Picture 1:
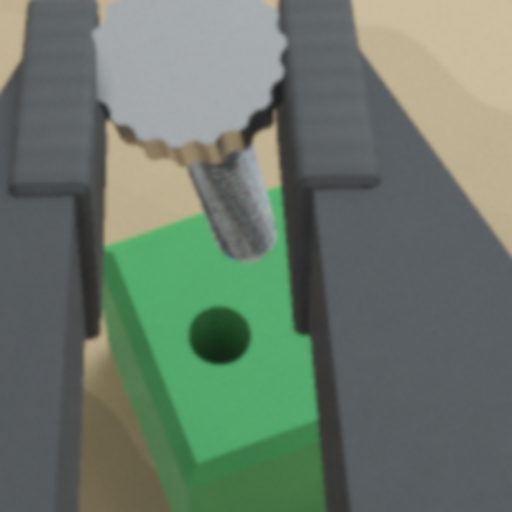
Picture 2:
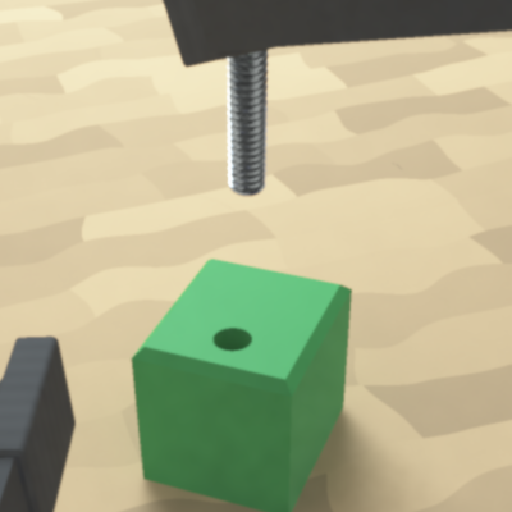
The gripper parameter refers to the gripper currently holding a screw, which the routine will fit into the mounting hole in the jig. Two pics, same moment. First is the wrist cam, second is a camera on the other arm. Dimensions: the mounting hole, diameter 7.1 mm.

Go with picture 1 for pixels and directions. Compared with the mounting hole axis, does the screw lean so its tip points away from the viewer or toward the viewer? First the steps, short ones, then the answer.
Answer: Tip at x=245, y=234
30 mm back along its center line: x=206, y=116
If it were straight, that would be at x=251, y=72
The difference has a component of 41.6 px toward the viewer
At about 11.0 px/mm, that's 41.6 / 11.0 = 3.8 mm
Its upper end leans asin(3.8 / 30) = 7° that way, so its tip points away from the viewer
Final answer: away

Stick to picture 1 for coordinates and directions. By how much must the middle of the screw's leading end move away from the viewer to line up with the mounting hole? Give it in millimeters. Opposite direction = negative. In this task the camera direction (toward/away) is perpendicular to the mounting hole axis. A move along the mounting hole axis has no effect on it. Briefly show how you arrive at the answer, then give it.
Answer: Picture 1: tip at x=245, y=234, mounting hole at x=219, y=335
Picture 2: tip at x=247, y=186, mounting hole at x=232, y=339
Let g be the gap along the axis, d the offset away from picture 1's camera, and s the offset to the right in picture 1
s ≈ 2.4 mm
In picture 1 it looks 9.6 mm out along the axis: 0.37 g + 0.93 d - 0.02 s = 9.6
In picture 2 it looks 24.5 mm out along the axis: 0.81 g + 0.42 d + 0.42 s = 24.5
Solving: g = 29.8 mm, d = -1.5 mm
Final answer: 1.5

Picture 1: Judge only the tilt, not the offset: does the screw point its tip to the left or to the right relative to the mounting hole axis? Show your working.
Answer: Tip at x=245, y=234
30 mm back along its center line: x=206, y=116
If it were straight, that would be at x=251, y=72
The difference has a component of 43.8 px to the left
At about 12.72 px/mm, that's 43.8 / 12.72 = 3.4 mm
Its upper end leans asin(3.4 / 30) = 7° that way, so its tip points to the right
Final answer: right

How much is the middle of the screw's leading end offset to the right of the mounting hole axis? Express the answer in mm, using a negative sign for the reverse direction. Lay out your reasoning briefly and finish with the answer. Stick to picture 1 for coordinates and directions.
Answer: Tip at x=245, y=234, mounting hole at x=219, y=335
Gap along the axis ≈ 29.9 mm
Pushed straight in, it lands at x=241, y=350
Its miss has a component of 22.2 px to the right
Scale that way ≈ 9.07 px/mm
Offset = 22.2 / 9.07 = 2.4 mm
Final answer: 2.4
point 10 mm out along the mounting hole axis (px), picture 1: x=219, y=300
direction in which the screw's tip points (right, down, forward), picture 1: [0.19, 0.35, 0.92]
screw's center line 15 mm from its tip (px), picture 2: x=247, y=104
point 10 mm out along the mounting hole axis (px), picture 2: x=231, y=292
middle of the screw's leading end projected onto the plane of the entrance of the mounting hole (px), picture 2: x=248, y=337

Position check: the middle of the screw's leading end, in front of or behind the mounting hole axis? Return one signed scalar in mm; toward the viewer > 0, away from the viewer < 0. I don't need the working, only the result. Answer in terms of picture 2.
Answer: -0.6

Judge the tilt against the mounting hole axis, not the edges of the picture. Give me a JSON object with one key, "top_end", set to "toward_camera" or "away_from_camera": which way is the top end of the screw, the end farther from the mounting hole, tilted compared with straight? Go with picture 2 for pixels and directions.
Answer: {"top_end": "toward_camera"}

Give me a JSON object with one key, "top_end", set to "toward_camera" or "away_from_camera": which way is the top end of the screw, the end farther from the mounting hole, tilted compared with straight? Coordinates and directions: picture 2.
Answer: {"top_end": "toward_camera"}
